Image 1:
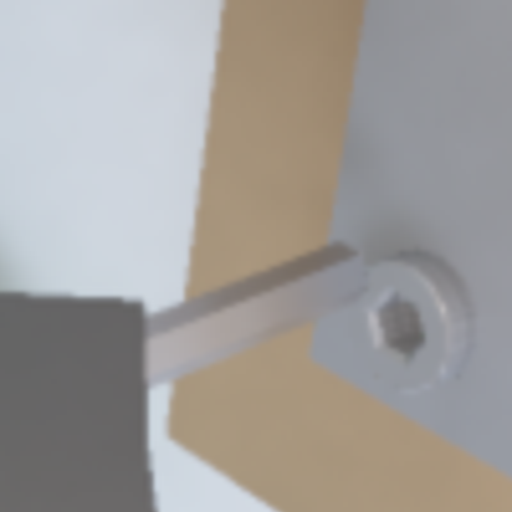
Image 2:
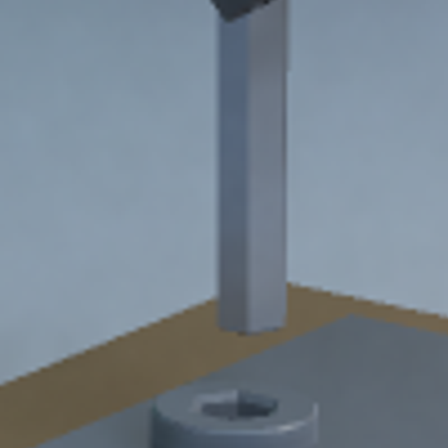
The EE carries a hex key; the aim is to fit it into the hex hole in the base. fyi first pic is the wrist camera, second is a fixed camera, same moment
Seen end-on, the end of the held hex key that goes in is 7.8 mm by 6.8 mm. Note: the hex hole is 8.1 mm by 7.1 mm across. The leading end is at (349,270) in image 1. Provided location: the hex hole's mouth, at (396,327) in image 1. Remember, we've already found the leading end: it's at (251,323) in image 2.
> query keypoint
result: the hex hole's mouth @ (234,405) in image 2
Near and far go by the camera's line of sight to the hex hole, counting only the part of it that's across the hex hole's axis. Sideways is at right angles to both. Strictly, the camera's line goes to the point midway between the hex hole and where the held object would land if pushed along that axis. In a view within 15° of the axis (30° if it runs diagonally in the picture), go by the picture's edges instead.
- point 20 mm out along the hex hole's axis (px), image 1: (281,371)
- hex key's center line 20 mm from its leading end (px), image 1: (227,320)
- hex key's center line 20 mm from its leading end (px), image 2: (252,143)
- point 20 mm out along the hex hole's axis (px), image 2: (241,222)
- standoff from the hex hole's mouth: 0.0062 m
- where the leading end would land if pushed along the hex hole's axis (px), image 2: (249,379)
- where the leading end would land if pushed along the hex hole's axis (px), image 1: (384,258)

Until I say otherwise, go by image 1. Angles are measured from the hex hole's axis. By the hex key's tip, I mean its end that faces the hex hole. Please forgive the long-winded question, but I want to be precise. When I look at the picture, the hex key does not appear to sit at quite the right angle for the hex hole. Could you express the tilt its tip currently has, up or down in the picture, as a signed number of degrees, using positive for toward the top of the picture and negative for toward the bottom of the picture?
+2°

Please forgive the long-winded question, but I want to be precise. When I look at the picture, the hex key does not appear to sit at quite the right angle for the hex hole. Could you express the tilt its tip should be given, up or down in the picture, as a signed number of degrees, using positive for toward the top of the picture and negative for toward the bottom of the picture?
-2°

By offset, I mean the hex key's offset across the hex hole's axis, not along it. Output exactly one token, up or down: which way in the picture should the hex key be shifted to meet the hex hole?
down

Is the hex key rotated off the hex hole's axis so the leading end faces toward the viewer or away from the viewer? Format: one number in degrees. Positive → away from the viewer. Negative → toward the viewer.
-2

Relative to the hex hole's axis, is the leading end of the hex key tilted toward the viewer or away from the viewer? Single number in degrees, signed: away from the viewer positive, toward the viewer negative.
-2

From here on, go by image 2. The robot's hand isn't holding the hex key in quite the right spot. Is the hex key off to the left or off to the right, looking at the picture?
It's off to the right.

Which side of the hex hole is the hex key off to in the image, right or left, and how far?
Right, 1.4 mm
